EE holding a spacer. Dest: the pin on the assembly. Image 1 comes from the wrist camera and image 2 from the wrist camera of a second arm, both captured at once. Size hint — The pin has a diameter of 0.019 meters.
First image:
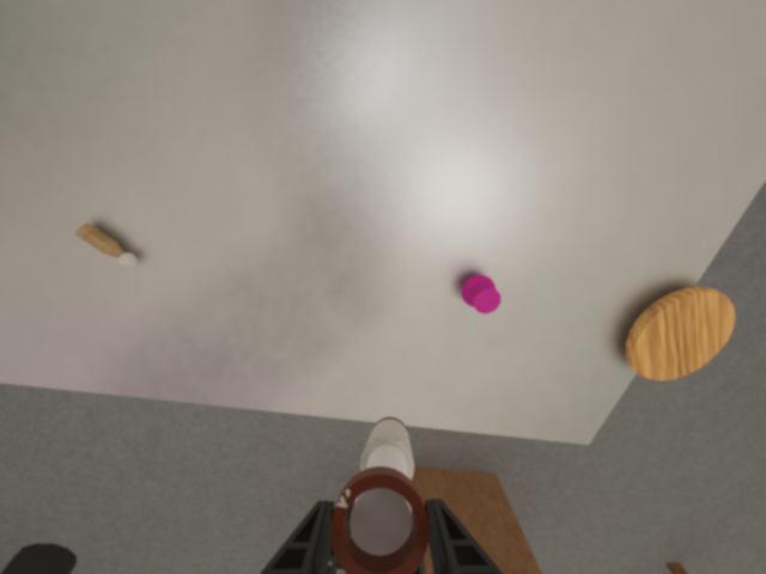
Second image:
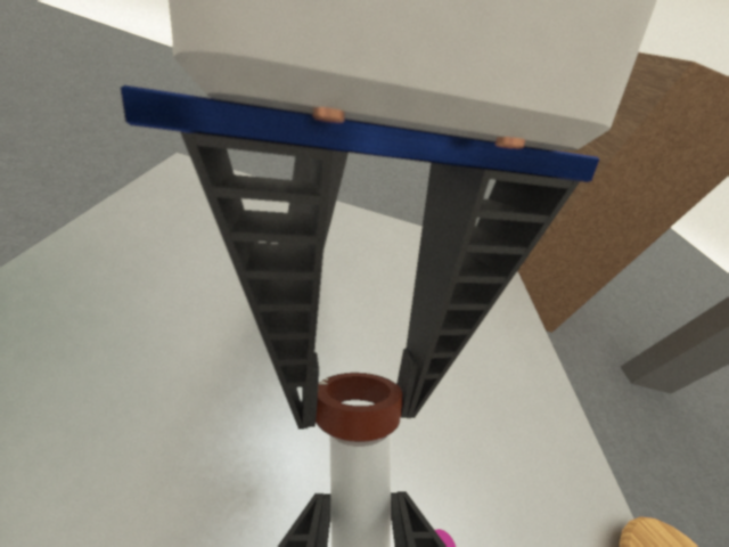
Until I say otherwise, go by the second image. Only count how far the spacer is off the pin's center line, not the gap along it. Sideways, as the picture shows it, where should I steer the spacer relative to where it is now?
Further right

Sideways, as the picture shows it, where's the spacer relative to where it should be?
Too far left

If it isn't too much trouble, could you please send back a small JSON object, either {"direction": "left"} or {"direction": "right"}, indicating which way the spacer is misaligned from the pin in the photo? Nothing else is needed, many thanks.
{"direction": "left"}

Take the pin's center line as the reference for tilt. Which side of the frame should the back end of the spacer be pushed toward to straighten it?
Left

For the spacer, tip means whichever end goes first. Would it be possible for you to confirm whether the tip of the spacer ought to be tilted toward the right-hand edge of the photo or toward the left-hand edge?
It ought to be tilted toward the right-hand edge.

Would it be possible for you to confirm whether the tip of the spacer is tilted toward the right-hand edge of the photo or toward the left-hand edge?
It is tilted toward the left-hand edge.

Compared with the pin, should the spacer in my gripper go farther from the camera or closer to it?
It should go closer to the camera.

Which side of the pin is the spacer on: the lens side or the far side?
the far side

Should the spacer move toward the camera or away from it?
toward
